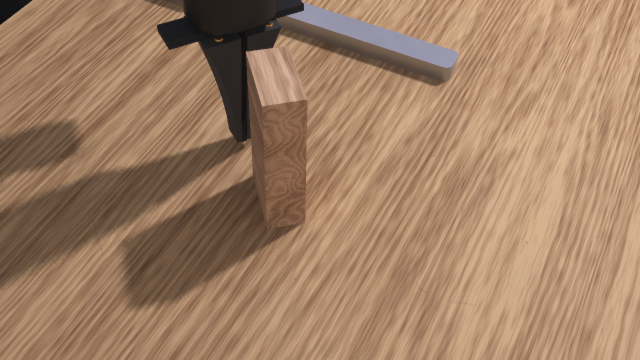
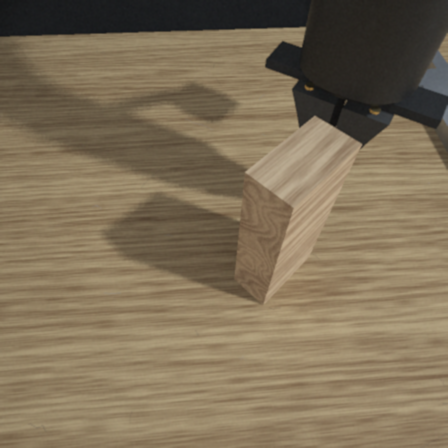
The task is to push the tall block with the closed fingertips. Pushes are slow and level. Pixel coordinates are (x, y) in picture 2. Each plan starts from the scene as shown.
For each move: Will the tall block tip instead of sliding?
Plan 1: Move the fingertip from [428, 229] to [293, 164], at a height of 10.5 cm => Yes
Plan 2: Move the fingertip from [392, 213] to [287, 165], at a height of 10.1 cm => Yes
